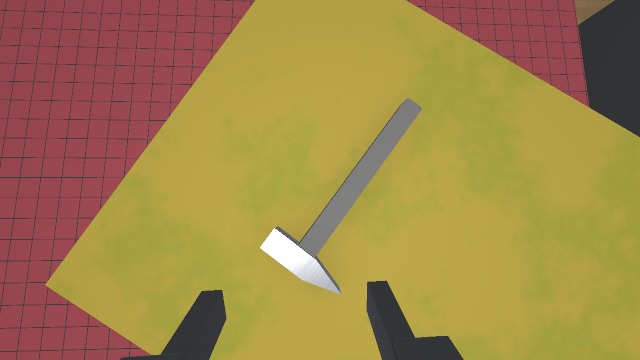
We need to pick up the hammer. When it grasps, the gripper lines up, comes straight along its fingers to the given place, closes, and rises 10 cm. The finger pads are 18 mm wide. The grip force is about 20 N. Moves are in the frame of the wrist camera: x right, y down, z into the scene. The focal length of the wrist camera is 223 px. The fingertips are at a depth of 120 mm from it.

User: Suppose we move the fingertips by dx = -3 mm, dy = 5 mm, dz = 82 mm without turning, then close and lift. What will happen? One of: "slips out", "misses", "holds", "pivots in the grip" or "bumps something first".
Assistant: holds

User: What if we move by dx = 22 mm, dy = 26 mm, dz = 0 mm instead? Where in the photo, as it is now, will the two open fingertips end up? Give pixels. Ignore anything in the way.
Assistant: (266, 351) and (407, 342)

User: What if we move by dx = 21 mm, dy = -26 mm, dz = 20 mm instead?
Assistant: (273, 242) and (393, 237)
